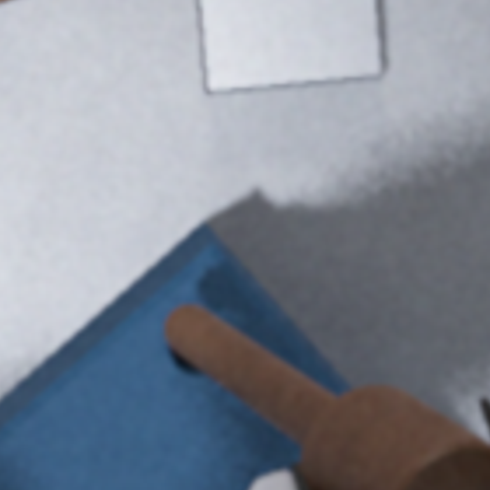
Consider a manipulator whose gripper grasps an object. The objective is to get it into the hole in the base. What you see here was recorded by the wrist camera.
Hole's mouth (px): (200, 346)
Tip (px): (188, 328)
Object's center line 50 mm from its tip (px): (341, 437)
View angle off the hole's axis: 9.1°
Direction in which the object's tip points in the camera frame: [-0.31, -0.21, 0.93]

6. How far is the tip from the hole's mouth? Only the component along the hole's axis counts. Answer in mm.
Unclear from nearly end-on: about 16 to 44 mm. A look from the side would help.
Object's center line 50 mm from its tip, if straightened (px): (199, 395)
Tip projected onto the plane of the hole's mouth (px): (184, 306)

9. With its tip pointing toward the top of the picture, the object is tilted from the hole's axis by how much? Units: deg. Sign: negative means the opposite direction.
5.9

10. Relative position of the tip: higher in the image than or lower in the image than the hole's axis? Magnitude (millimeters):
Higher, 5.8 mm

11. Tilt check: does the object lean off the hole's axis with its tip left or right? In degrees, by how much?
Left, 18.3°

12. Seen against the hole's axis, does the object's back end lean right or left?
Right
